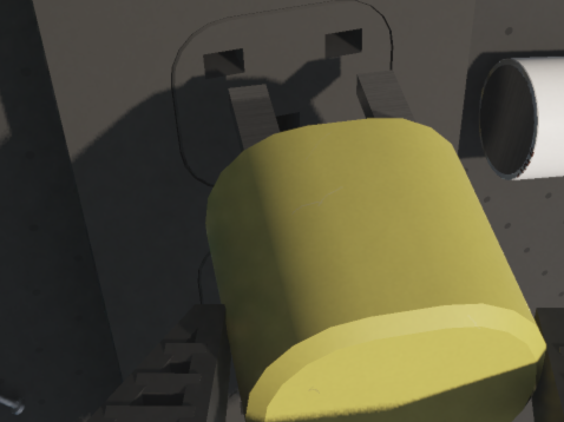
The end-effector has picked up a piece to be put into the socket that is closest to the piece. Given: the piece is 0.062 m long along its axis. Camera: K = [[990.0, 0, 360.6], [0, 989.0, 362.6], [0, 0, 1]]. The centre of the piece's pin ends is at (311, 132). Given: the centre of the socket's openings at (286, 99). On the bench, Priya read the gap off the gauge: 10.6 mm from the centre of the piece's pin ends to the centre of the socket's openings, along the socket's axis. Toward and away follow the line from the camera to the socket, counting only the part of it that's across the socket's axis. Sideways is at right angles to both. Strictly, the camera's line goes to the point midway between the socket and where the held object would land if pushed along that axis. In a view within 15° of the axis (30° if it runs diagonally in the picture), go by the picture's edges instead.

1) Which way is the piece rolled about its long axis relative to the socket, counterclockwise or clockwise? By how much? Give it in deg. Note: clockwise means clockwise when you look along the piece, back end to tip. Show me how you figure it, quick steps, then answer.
Across its tip, its midline runs from (232, 142) to (388, 123)
Matched to the socket, that would run from (232, 142) to (388, 123)
So it's rolled about 0°
Final answer: 0°

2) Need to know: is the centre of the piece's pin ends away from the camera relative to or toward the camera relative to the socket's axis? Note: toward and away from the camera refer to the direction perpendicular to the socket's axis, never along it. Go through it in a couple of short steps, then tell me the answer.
Tip at (311, 132), socket at (286, 99)
Gap along the axis ≈ 10.6 mm
Pushed straight in, it lands at (293, 100)
Its miss has a component of 3.7 px away from the camera
Scale that way ≈ 4.51 px/mm
Offset = 3.7 / 4.51 = 0.8 mm
Final answer: away

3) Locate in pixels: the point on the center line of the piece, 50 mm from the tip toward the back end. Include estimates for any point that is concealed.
(380, 342)

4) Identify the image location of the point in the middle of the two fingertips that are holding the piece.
(380, 330)

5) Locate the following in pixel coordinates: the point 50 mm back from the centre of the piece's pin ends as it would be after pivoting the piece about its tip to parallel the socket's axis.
(416, 324)
